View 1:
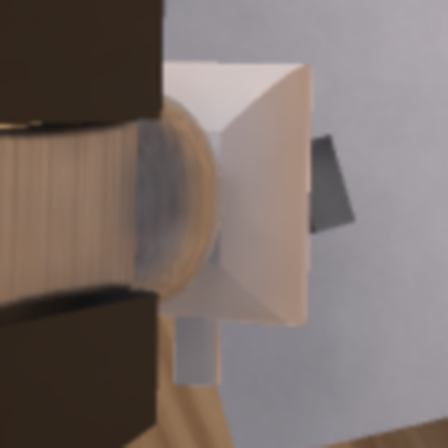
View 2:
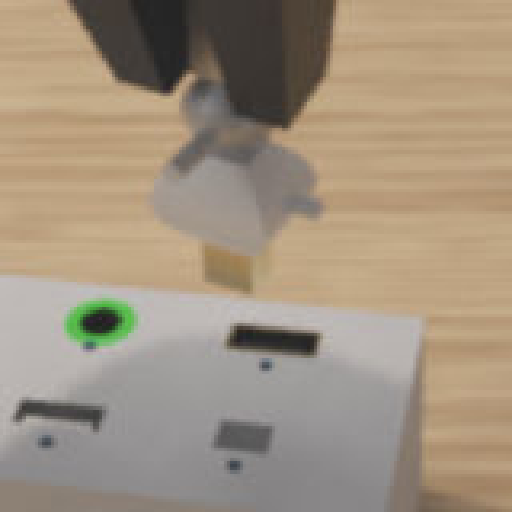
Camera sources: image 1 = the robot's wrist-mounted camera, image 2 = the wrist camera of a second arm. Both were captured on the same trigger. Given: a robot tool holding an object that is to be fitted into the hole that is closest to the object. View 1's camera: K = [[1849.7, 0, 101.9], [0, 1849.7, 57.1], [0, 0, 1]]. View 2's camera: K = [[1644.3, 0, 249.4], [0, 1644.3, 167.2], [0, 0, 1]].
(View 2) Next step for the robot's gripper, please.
Roll the object 18° counterclockwise, as seen from its back end. Shift the object 0.8 mm left and 3.4 mm toward the camera. Then guide it straight in.
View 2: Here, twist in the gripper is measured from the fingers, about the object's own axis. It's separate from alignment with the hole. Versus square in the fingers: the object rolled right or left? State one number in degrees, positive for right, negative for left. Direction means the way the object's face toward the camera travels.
0
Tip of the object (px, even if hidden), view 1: (266, 182)
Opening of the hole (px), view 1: (312, 186)
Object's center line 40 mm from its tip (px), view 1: (33, 212)
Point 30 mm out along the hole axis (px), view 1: (194, 201)
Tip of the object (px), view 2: (238, 278)
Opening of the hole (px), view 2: (243, 436)
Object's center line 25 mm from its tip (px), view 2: (228, 111)
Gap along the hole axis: 24.1 mm
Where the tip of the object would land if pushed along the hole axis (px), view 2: (248, 418)
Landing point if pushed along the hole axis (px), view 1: (351, 173)
